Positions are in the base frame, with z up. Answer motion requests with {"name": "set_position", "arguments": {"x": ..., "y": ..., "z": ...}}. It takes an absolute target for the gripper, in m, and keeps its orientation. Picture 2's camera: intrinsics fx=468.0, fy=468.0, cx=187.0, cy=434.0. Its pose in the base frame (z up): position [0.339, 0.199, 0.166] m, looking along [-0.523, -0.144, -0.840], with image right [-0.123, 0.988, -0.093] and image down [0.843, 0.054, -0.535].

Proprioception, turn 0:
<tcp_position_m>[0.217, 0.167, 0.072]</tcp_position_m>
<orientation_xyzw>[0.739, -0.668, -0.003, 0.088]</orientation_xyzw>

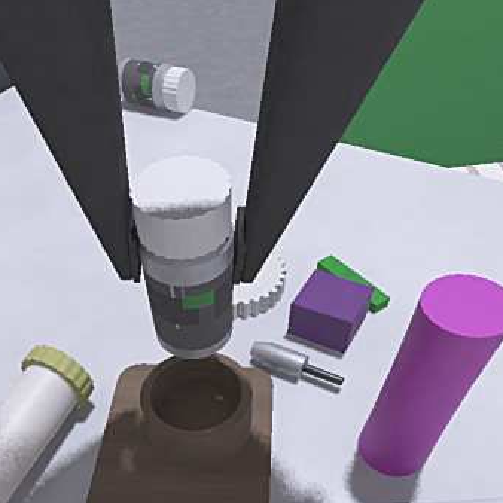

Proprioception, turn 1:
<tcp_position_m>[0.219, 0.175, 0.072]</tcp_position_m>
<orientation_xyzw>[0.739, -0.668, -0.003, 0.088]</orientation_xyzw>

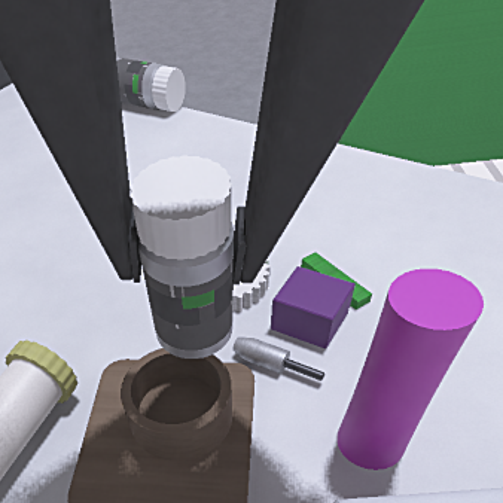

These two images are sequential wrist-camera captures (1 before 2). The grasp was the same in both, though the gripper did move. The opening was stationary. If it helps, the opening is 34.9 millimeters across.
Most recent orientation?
[0.739, -0.668, -0.003, 0.088]

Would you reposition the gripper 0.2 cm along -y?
{"name": "set_position", "arguments": {"x": 0.219, "y": 0.173, "z": 0.072}}

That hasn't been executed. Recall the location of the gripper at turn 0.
[0.217, 0.167, 0.072]

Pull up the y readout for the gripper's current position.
0.175
